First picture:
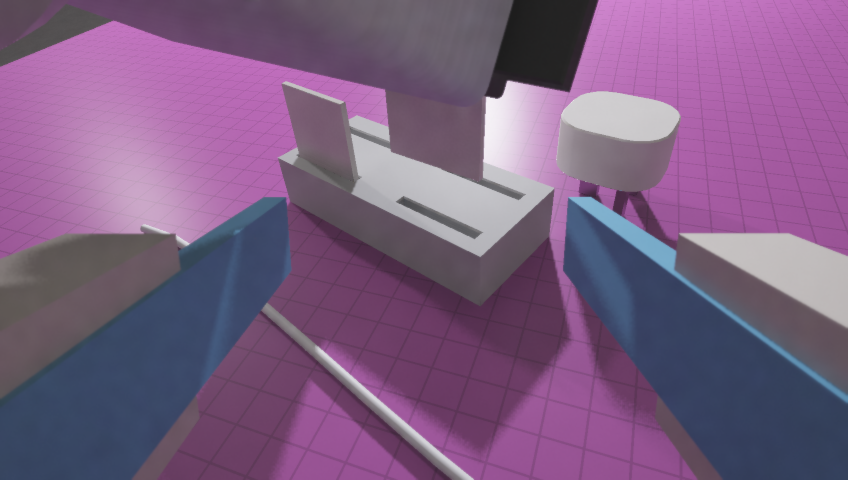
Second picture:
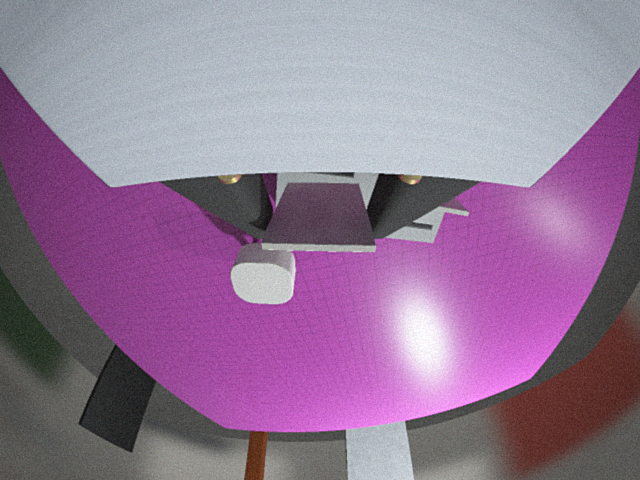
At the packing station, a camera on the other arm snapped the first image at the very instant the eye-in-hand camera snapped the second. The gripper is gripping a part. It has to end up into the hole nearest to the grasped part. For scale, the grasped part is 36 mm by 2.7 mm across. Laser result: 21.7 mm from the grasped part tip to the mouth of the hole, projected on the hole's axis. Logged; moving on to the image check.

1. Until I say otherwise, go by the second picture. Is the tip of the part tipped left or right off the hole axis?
right
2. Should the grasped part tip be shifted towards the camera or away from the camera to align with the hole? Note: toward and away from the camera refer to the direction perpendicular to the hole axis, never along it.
towards
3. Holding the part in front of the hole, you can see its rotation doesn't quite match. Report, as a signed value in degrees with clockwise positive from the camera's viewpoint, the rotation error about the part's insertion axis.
-7 degrees
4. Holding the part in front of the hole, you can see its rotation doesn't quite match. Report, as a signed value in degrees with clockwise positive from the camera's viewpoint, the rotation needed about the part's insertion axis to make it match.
+7 degrees
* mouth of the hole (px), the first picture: (437, 216)
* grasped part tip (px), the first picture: (435, 164)
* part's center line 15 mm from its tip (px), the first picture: (433, 126)
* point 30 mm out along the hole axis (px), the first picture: (432, 145)
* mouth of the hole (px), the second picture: (322, 170)
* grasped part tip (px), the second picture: (323, 185)
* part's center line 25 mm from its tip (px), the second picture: (321, 205)
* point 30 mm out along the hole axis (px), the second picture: (322, 188)
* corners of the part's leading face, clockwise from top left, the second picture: (287, 182), (358, 183), (358, 188), (287, 187)
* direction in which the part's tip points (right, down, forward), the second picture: [0.04, -0.54, 0.84]
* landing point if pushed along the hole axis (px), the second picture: (322, 172)
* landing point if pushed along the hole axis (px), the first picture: (438, 214)
